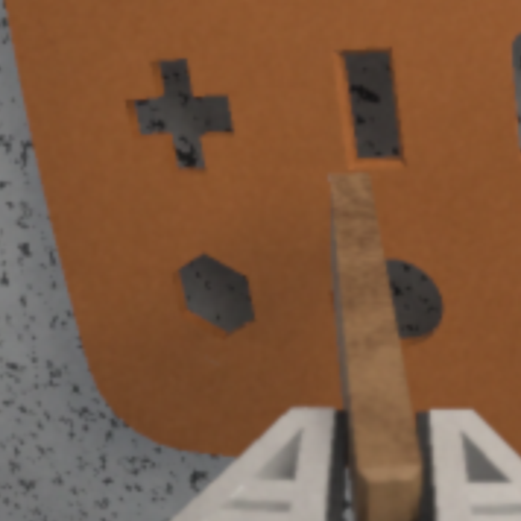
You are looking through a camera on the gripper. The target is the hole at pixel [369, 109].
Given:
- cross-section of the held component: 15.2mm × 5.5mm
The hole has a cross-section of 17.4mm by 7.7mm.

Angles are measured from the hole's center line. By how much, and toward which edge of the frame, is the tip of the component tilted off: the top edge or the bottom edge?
5° toward the top edge
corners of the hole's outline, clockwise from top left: [338, 56], [386, 53], [399, 162], [352, 163]
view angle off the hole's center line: 23°
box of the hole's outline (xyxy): [338, 53, 399, 163]
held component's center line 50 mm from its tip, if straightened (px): [199, 409]
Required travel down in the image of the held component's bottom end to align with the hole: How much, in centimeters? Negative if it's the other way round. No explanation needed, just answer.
-1.2
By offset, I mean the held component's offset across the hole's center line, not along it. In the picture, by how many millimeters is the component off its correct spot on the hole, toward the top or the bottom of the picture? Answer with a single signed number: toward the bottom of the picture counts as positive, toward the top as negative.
+12 mm
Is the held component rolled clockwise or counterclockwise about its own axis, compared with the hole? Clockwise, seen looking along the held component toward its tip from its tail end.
clockwise
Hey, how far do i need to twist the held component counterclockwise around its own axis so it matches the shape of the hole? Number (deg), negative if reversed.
8
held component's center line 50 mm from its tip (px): [379, 457]
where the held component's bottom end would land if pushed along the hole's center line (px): [373, 185]
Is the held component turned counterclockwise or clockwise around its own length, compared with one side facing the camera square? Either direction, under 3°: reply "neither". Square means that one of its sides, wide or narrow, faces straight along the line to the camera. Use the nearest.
clockwise
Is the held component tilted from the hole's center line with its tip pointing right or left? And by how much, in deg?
left, 20°
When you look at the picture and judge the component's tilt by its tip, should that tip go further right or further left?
The tip should go further right.
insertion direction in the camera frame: [0.27, -0.26, 0.93]
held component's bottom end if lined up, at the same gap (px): [343, 135]
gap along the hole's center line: 1.3 cm
